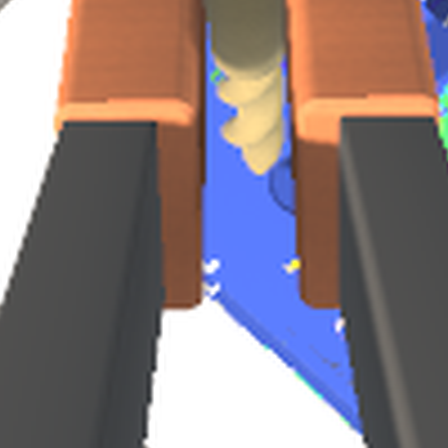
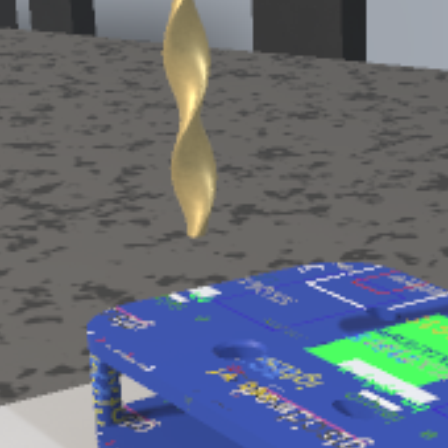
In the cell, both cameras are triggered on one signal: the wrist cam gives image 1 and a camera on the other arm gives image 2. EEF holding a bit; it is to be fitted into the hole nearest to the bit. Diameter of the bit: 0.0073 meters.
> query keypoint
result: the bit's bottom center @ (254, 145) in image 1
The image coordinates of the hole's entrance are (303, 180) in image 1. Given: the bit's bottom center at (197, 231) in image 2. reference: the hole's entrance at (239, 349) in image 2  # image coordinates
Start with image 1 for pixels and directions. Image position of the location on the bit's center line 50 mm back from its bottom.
(246, 24)
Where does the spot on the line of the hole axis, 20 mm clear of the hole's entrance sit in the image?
(307, 145)
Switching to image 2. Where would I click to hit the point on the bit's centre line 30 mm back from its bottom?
(185, 43)
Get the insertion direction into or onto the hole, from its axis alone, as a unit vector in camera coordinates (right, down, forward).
[-0.03, 0.91, 0.41]
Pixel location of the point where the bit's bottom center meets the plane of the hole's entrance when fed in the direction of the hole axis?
(203, 347)
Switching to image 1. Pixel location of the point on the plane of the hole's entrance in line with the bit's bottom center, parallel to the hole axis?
(254, 180)
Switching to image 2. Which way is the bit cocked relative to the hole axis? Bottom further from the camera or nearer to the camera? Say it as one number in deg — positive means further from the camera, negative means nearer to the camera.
-1
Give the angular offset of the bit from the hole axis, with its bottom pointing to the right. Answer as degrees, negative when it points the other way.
0
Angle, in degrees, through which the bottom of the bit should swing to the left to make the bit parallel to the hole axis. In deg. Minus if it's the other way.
0
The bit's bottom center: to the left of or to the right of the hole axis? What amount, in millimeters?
left, 6.0 mm
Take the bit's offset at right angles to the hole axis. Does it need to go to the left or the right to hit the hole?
right
